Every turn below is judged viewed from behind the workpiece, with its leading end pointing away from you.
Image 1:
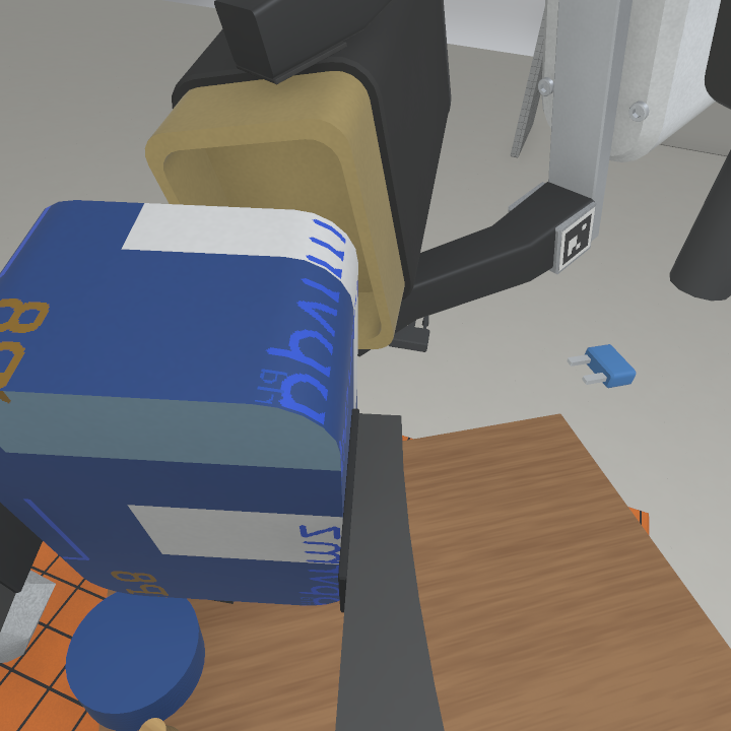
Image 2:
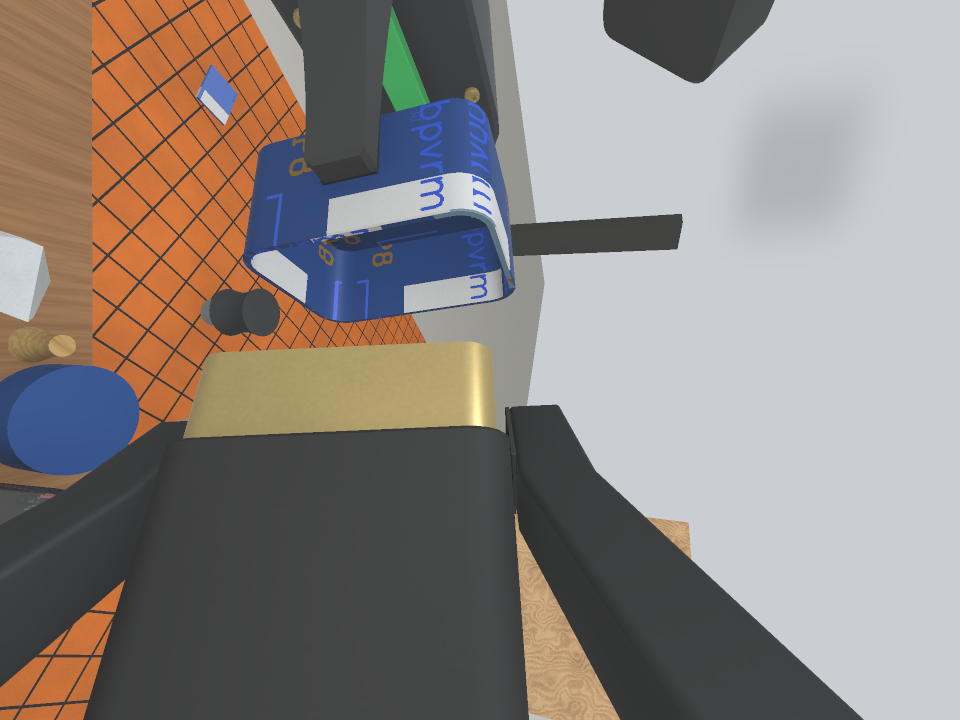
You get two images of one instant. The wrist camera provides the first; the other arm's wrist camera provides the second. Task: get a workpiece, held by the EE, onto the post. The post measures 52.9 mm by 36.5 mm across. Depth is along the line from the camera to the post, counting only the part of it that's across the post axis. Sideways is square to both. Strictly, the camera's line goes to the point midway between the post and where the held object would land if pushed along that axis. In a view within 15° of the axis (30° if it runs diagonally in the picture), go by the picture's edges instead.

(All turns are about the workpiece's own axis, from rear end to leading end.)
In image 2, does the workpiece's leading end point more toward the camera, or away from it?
Toward
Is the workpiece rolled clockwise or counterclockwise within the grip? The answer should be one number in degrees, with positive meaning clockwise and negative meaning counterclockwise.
0.0
